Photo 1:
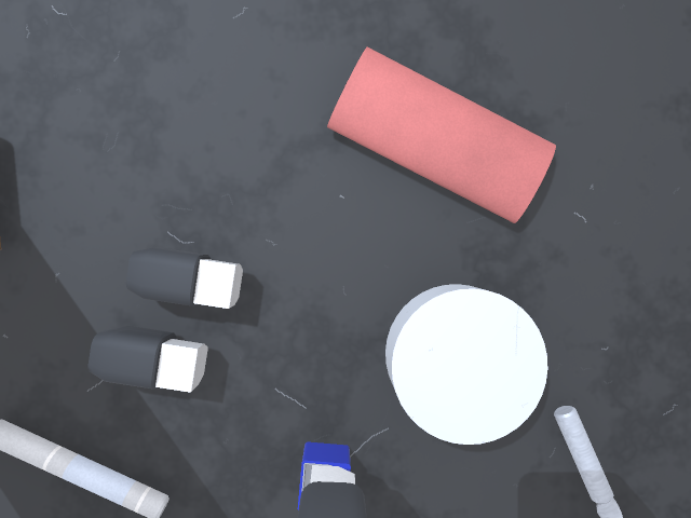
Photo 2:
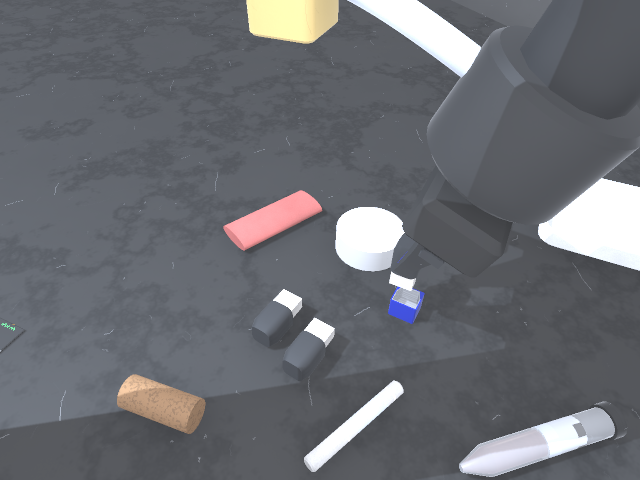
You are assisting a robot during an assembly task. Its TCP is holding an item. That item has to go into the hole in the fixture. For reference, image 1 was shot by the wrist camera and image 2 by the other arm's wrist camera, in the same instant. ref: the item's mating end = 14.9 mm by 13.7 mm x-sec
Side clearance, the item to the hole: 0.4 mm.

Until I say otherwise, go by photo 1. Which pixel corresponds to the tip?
(332,488)
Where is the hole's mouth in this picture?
(324,488)
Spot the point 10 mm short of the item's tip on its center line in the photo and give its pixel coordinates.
(332,506)
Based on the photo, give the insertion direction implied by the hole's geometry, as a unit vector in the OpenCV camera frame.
[-0.02, -0.02, 1.00]
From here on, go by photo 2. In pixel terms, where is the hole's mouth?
(407,296)
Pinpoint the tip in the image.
(403,280)
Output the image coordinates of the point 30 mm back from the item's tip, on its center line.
(410,247)
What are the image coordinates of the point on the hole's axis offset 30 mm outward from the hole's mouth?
(415,264)
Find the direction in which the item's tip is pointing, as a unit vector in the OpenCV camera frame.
[-0.02, 0.73, 0.68]
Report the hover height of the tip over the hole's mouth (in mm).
10.4 mm
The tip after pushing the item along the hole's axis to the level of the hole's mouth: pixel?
(401,290)
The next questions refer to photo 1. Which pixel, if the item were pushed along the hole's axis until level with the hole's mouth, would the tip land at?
(332,472)
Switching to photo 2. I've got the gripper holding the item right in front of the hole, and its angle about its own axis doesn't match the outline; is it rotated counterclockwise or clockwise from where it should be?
It's rotated 2° counterclockwise from where it should be.
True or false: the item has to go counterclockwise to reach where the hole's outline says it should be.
False.
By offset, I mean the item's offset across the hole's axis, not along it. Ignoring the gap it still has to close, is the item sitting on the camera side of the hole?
No
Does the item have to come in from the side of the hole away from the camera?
Yes
